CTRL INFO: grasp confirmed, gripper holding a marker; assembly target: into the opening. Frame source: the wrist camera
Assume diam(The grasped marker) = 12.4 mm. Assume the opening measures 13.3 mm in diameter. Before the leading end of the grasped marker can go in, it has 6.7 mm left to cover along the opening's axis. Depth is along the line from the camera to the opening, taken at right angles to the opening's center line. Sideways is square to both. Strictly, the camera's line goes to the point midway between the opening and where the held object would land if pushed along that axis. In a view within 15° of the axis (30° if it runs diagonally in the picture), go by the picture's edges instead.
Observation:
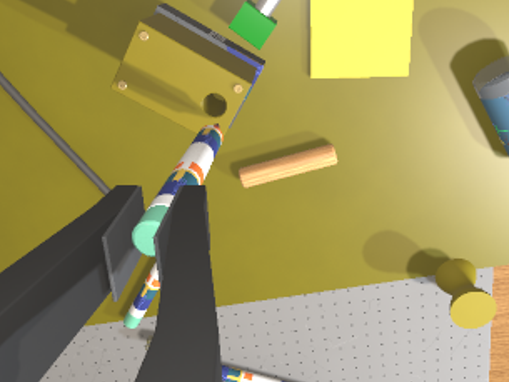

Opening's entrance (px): (214, 105)
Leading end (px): (217, 124)
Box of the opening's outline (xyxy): [202, 93, 226, 116]
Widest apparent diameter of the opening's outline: 24 px
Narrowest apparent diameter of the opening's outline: 23 px
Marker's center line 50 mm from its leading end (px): (201, 152)
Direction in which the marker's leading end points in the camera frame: [0.01, -0.38, 0.93]
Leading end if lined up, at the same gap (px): (212, 108)
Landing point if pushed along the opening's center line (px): (219, 121)

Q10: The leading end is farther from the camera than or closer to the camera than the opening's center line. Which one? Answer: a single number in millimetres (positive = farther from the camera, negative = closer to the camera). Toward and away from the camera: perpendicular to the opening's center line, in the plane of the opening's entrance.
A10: 7

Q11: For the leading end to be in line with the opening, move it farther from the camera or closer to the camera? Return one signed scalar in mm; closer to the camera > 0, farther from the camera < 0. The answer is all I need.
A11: 7

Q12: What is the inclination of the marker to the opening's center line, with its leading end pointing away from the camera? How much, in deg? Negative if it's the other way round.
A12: 2

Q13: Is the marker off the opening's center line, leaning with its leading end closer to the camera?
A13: No

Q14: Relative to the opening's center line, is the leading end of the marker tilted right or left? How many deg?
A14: Right, 1°

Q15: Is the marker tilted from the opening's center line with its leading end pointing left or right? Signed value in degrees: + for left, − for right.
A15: -1
